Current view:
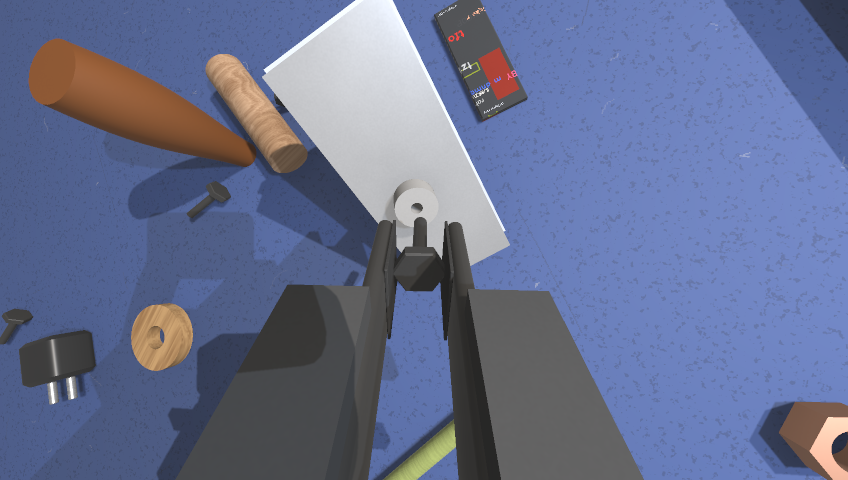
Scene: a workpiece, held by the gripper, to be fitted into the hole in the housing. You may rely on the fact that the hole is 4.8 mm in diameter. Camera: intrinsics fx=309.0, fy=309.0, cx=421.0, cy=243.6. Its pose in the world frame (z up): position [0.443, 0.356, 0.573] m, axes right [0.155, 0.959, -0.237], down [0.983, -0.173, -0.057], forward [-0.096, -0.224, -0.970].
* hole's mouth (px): (416, 208)
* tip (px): (420, 222)
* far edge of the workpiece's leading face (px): (421, 228)
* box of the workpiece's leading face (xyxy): [414, 217, 426, 228]
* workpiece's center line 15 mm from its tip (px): (419, 246)
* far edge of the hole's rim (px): (418, 213)
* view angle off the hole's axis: 28°
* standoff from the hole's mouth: 16 mm
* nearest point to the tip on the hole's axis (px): (422, 228)
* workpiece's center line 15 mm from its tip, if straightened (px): (426, 247)
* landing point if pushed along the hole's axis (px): (415, 202)
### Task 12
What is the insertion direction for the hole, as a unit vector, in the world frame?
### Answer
[-0.65, -0.22, -0.73]
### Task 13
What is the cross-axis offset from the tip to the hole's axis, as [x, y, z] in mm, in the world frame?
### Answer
[2.0, -0.1, -1.7]
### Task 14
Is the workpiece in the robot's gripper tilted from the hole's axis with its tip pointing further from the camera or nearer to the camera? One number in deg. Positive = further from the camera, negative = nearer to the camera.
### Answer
3
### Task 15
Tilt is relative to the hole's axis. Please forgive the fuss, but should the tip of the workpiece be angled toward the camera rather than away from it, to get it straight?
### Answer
Yes
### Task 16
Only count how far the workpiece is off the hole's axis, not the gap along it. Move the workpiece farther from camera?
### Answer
Yes
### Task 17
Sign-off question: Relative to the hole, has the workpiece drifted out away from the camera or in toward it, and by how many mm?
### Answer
In toward the camera, 3 mm
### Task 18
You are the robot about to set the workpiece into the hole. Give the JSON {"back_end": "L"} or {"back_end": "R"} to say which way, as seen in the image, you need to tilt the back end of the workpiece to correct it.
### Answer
{"back_end": "R"}
